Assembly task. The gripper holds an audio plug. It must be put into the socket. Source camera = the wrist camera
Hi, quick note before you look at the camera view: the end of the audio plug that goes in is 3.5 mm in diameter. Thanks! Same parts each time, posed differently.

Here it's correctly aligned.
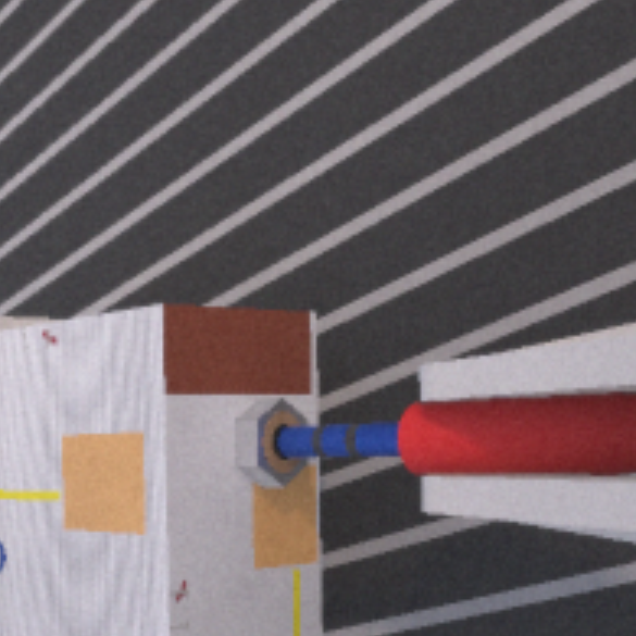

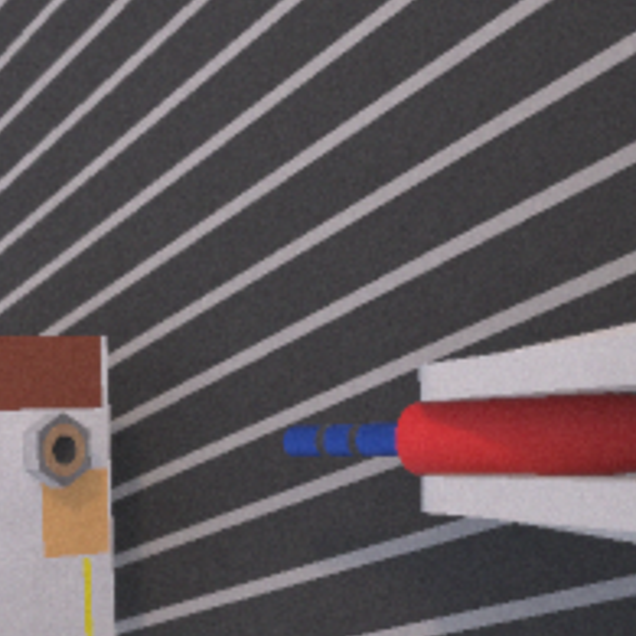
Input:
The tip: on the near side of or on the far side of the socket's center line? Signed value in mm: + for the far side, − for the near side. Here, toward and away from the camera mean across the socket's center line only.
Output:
+9.1
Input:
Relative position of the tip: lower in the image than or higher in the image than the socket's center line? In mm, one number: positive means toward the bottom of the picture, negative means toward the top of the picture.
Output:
-0.3
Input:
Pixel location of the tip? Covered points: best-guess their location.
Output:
(290,441)
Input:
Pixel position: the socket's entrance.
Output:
(64,449)
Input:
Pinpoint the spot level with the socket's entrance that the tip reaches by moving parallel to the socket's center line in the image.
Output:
(117,446)

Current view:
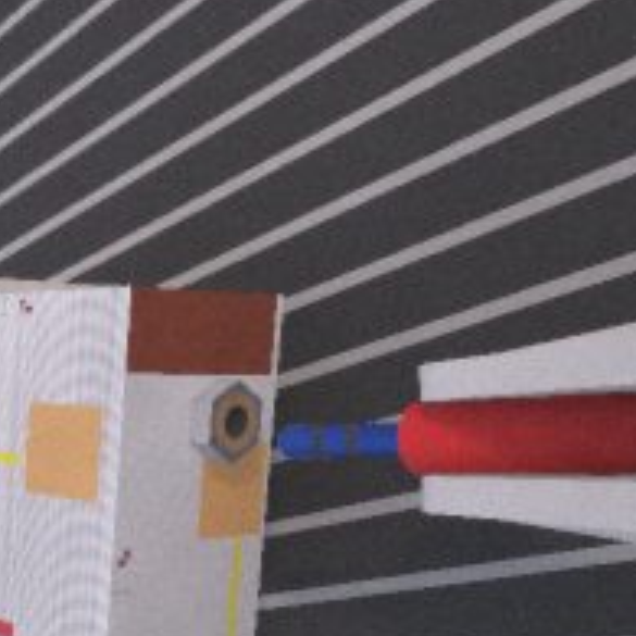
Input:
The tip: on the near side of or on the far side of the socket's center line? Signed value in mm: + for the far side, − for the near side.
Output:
-0.7
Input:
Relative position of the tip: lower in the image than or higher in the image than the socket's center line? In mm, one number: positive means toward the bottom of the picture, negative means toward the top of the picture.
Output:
+1.8
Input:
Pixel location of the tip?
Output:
(284,442)
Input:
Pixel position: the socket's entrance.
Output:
(236,422)
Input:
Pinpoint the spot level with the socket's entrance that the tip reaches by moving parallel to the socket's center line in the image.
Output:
(230,437)

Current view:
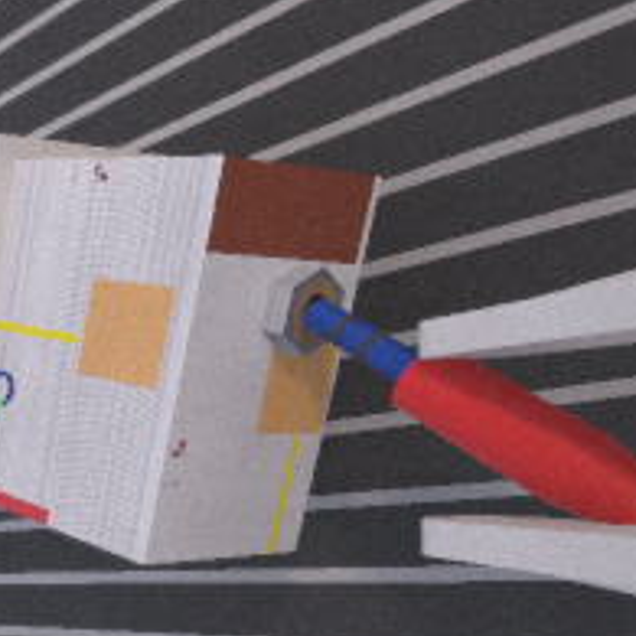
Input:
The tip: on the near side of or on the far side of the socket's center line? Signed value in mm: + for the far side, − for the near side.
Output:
-1.3
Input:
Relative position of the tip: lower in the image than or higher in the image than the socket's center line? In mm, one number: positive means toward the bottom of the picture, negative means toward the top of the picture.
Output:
-0.1
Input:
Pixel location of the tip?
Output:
(312,311)
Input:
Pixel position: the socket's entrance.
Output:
(314,312)
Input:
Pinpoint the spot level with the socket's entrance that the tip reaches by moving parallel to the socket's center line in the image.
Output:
(307,310)

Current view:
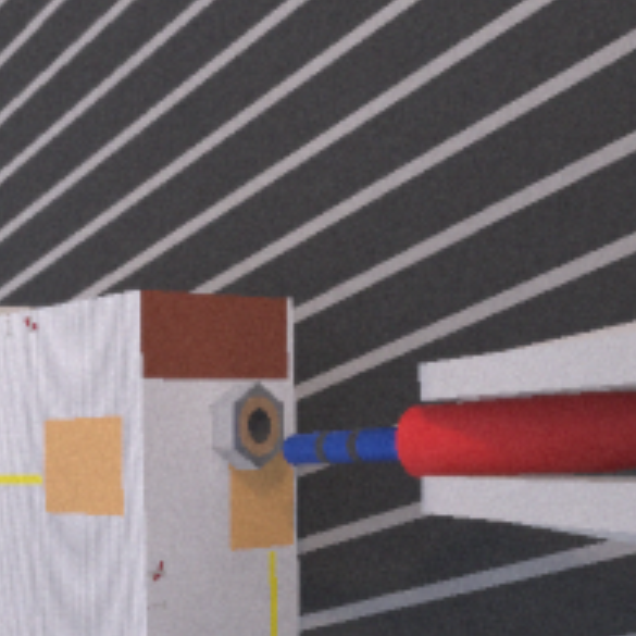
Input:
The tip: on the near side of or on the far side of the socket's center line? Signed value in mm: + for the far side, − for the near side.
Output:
+1.0
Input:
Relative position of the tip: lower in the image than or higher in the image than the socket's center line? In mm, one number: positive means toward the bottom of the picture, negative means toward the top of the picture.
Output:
+2.9
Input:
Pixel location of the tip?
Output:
(289,450)
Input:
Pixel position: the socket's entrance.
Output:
(259,425)
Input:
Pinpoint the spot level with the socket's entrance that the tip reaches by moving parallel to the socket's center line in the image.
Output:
(265,450)

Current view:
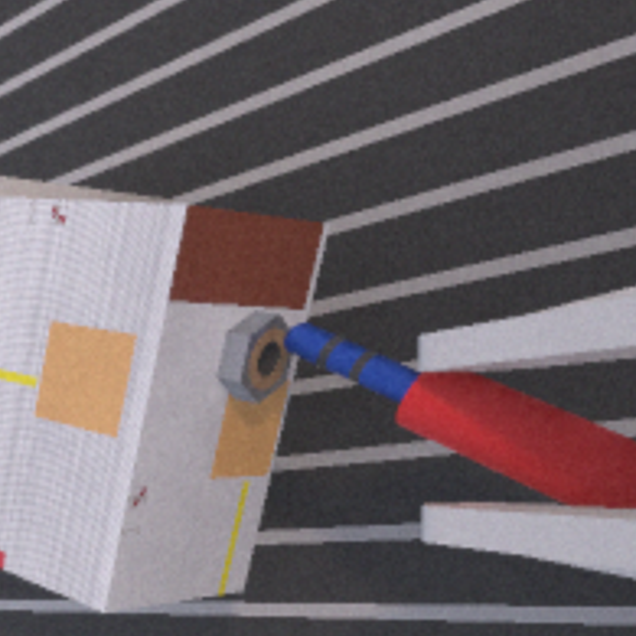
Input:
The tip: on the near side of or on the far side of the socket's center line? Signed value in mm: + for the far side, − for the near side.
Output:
0.0
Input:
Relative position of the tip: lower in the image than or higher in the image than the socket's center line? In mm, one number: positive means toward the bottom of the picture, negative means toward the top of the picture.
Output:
-3.0
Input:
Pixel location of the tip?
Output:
(291,334)
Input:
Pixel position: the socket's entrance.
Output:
(268,359)
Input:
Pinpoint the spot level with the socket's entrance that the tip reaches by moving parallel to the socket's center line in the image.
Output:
(276,332)

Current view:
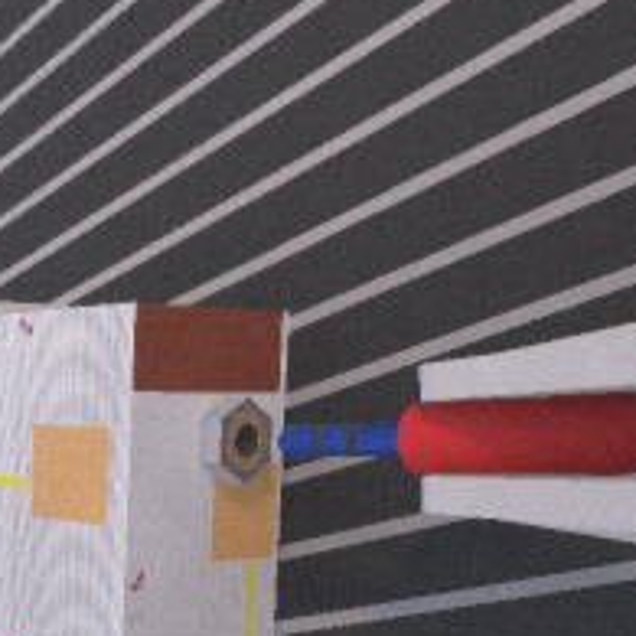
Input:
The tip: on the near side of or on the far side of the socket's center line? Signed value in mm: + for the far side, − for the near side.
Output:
+1.1
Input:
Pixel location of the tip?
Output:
(284,442)
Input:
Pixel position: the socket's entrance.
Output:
(246,440)
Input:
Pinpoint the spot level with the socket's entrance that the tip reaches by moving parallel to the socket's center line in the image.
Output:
(252,440)

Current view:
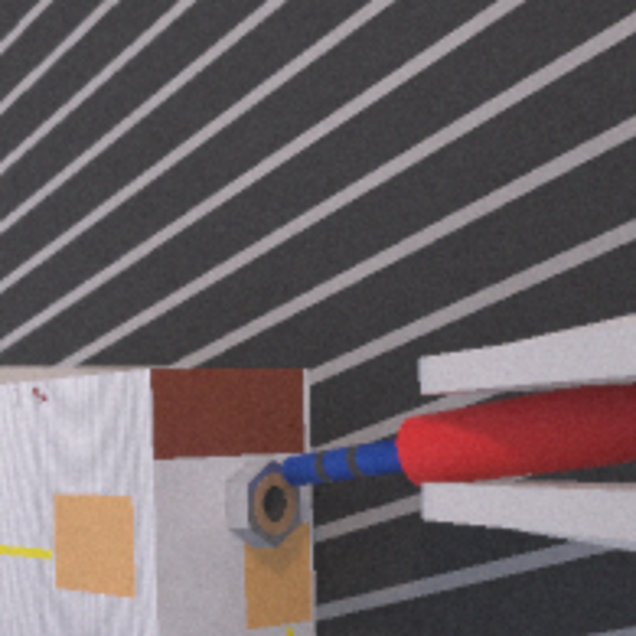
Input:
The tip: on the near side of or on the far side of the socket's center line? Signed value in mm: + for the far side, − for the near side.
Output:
+1.7
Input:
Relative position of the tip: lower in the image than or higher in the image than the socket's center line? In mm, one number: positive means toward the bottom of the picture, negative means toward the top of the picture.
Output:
-3.6
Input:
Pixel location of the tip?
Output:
(288,472)
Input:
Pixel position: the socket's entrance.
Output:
(274,503)
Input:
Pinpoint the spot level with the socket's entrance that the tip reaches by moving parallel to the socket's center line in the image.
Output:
(285,472)
